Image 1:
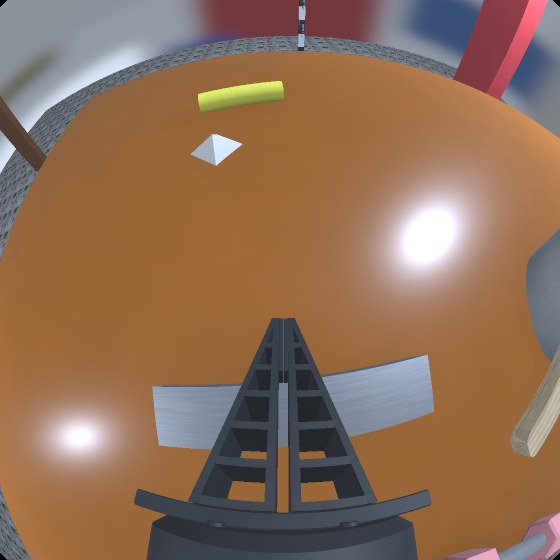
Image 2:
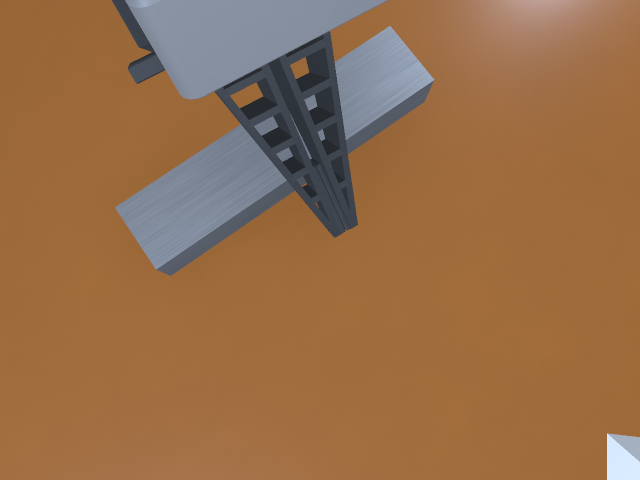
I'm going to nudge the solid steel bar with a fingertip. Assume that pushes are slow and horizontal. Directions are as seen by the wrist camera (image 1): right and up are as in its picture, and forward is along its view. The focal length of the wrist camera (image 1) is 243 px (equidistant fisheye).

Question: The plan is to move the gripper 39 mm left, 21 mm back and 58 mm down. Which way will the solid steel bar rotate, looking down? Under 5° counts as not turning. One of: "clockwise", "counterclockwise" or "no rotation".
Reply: counterclockwise
